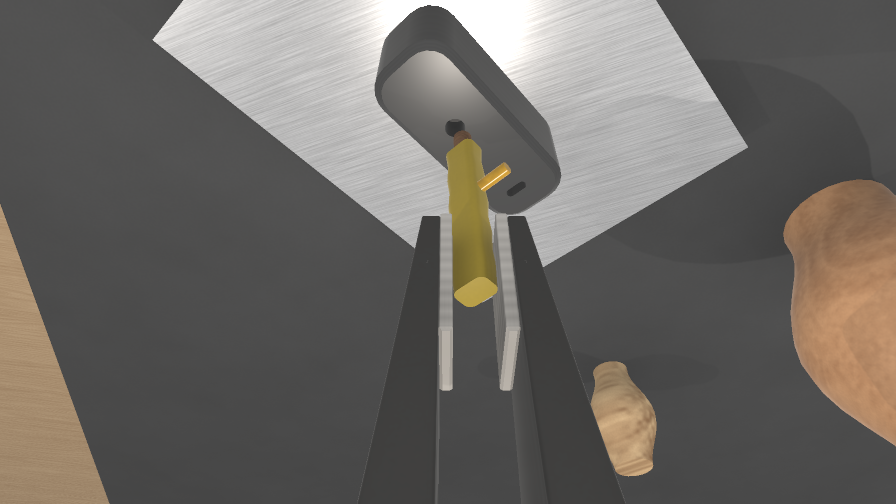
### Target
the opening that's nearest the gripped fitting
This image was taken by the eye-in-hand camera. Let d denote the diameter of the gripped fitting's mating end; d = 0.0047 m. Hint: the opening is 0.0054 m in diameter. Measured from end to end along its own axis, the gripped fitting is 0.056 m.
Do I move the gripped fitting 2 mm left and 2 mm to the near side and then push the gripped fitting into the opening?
Yes. It's already straight, so go ahead.
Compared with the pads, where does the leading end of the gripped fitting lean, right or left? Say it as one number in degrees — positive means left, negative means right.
+1
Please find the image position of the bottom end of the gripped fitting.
(462, 138)
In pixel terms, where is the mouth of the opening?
(455, 128)
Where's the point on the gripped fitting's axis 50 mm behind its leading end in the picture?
(473, 269)
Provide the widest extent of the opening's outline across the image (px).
21 px
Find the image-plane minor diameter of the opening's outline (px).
18 px
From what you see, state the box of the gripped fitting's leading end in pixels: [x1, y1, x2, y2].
[453, 130, 471, 146]
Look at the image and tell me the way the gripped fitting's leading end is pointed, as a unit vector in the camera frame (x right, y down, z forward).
[-0.03, -0.66, 0.75]
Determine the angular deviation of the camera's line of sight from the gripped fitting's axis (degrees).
30 degrees
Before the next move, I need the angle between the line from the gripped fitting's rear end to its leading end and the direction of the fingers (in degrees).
2 degrees
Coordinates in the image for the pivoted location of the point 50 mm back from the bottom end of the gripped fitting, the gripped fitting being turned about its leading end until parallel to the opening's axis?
(467, 272)
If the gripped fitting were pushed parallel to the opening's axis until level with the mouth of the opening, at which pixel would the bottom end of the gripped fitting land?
(462, 134)
